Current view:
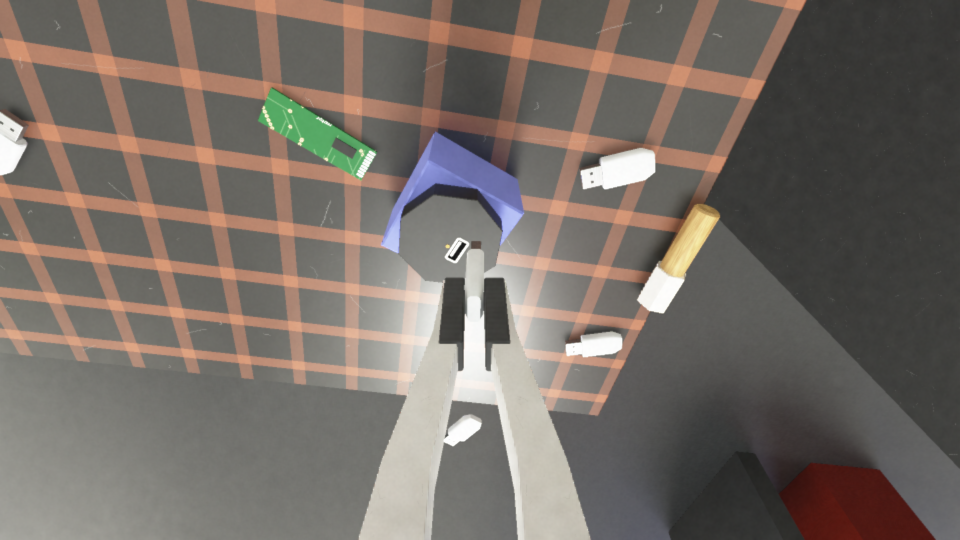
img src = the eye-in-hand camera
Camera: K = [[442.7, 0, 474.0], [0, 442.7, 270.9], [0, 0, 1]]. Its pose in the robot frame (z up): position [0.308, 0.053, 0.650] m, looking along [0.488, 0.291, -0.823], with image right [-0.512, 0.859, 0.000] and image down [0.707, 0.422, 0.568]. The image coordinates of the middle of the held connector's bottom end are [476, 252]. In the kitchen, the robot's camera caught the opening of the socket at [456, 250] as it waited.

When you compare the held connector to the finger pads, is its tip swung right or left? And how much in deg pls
Right, 1°
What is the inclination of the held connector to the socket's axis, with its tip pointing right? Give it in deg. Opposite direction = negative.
+1
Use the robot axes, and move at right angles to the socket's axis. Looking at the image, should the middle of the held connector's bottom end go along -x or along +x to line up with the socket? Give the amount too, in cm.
+x, 1.46 cm
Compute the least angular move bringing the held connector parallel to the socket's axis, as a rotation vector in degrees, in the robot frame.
[-2, 0, 0]
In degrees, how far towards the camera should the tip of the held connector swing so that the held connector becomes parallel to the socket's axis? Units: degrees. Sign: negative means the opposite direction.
+1
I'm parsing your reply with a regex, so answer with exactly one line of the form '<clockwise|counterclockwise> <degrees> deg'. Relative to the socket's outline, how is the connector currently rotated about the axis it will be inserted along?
counterclockwise 31 deg
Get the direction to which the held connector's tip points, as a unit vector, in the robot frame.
[0.00, 0.03, -1.00]
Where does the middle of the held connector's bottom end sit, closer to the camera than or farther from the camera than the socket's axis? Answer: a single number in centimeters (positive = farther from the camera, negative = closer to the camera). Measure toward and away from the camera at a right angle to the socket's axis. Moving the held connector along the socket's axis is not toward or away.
-1.15
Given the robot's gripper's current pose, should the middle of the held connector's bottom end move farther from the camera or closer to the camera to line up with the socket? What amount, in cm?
Farther, 1.15 cm
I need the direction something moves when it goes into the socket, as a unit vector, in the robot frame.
[0.00, 0.00, -1.00]
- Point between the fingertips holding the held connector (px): [474, 291]
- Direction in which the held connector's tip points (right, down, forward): [0.02, -0.56, 0.83]
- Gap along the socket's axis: 1.95 cm
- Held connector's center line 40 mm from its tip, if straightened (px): [476, 308]
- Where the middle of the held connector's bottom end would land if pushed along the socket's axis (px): [476, 231]
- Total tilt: 2°
